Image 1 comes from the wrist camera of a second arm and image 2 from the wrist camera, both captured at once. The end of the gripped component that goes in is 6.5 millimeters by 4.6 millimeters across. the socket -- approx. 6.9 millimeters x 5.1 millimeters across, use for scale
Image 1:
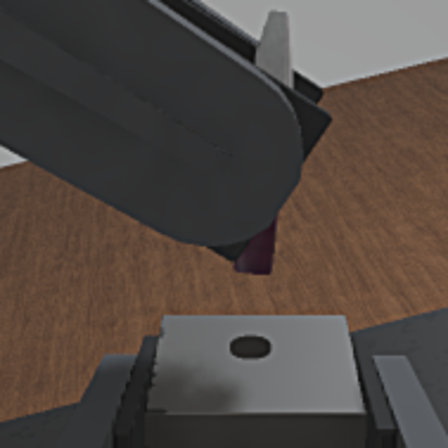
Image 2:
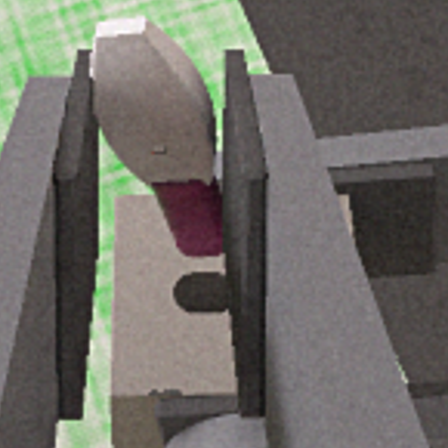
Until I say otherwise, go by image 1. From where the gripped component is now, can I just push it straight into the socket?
No. Tilt the gripped component's tail end 6 deg left and 16 deg to the near side, pivoting on its tip. Twist it 8 deg counterclockwise, as seen from its tail end. Then push it straight in.
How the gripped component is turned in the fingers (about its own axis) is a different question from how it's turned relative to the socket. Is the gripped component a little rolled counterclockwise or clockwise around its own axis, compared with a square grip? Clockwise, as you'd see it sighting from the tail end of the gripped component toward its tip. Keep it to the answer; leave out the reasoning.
Clockwise
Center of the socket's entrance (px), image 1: (250, 347)
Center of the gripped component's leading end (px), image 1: (252, 272)
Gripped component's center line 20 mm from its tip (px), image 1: (270, 106)
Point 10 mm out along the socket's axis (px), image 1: (250, 271)
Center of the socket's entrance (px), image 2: (205, 292)
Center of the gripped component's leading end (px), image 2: (207, 239)
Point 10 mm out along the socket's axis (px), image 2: (207, 241)
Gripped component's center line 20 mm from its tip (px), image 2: (153, 108)
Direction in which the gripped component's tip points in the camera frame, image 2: [0.26, 0.77, 0.59]
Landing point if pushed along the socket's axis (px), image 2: (205, 291)
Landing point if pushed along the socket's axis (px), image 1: (252, 347)
